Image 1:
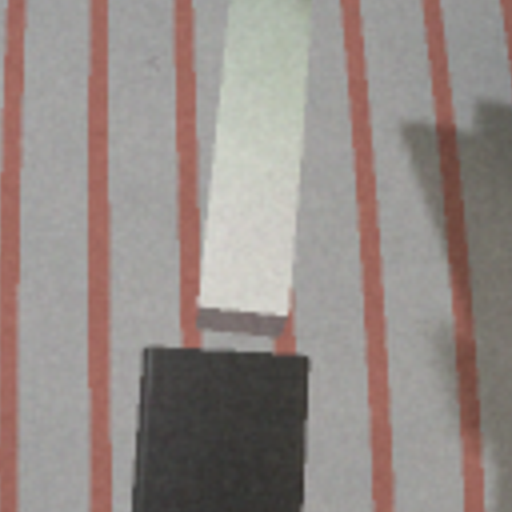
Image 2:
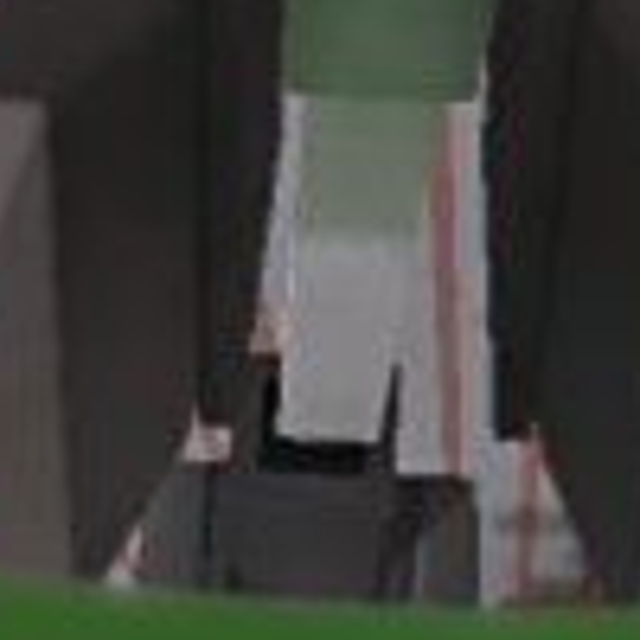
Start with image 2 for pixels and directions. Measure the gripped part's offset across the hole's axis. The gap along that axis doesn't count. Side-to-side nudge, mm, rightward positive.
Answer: -1.1 mm
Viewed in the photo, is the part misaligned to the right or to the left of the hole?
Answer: Right
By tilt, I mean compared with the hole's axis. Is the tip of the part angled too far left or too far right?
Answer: Too far left
